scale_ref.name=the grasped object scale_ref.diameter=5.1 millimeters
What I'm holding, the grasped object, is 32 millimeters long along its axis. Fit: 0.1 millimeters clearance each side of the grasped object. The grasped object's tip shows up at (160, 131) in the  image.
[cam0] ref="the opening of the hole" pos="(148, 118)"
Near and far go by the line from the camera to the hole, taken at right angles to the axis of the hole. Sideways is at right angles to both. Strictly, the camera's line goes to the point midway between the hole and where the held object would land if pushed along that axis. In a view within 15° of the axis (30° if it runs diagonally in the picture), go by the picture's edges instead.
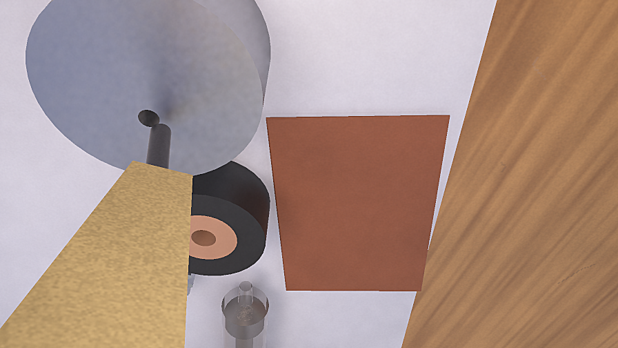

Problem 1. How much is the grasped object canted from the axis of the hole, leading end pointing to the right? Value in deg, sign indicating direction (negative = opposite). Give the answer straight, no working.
-7

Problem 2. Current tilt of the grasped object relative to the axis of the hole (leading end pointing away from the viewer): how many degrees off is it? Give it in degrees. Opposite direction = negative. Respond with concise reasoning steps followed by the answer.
If it were straight, the grasped object would be seen about 42° from end-on
It's seen about 30° from end-on
Its back end leans 42 - 30 = 12° toward the viewer, so its leading end points away from the viewer
Answer: 12

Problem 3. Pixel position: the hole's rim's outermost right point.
(159, 122)

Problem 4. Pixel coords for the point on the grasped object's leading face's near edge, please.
(163, 124)

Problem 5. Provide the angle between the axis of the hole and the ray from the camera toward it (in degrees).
41°

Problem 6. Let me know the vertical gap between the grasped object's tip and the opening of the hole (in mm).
3.2 mm

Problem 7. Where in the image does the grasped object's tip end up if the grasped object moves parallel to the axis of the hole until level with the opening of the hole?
(163, 123)

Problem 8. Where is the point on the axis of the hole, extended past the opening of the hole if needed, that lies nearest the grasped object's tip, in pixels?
(145, 126)

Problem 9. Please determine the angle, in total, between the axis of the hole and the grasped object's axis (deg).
15°
